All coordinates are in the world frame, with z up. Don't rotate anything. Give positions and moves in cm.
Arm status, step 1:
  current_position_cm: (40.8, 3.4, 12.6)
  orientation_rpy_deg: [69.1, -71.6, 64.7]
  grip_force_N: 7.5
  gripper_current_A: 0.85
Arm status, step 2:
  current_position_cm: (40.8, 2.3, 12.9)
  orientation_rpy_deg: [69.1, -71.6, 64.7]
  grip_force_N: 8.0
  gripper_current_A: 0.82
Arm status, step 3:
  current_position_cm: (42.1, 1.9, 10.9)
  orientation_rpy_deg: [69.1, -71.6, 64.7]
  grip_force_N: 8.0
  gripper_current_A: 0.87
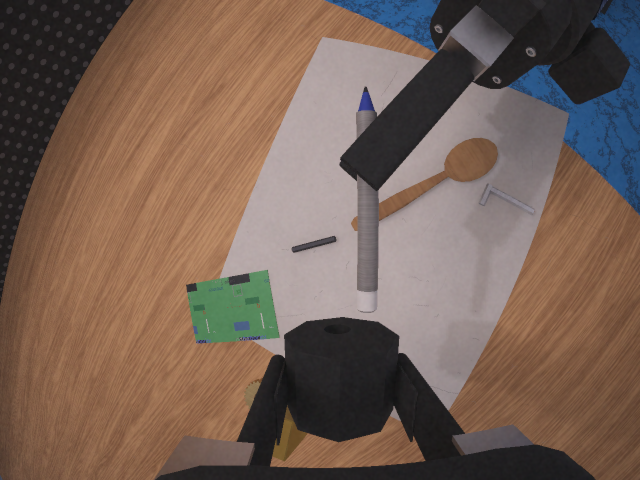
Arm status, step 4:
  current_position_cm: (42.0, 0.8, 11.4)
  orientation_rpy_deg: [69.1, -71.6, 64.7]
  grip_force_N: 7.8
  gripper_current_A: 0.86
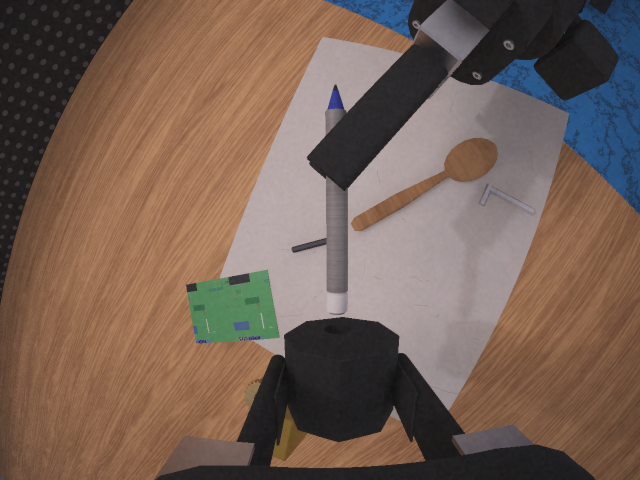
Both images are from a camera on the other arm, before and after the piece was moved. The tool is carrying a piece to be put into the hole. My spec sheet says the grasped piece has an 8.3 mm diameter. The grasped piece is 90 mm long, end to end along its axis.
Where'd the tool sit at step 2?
(40.8, 2.3, 12.9)

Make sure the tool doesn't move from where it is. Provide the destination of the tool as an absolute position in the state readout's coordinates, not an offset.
(42.0, 0.8, 11.4)
